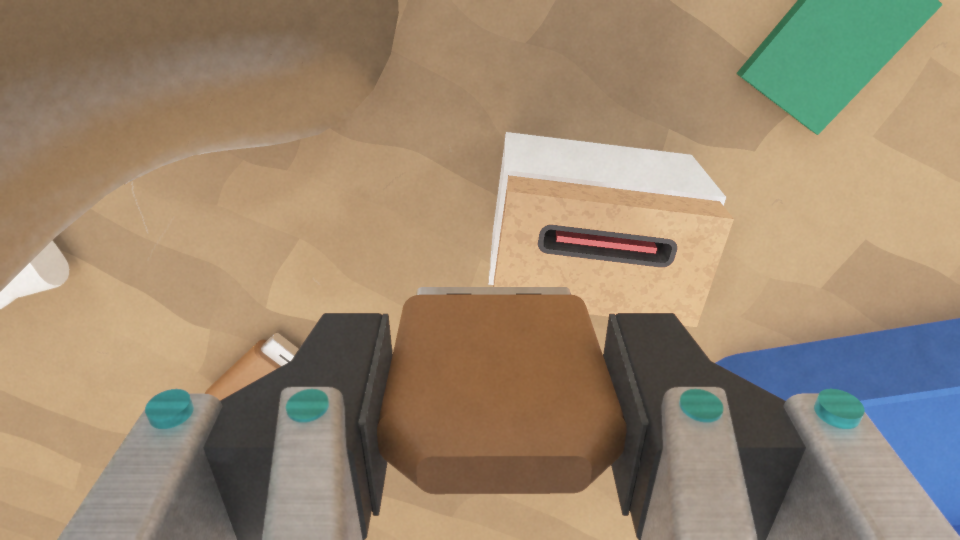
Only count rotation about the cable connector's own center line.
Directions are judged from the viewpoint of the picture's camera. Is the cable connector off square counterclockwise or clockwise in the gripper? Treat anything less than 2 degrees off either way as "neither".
neither
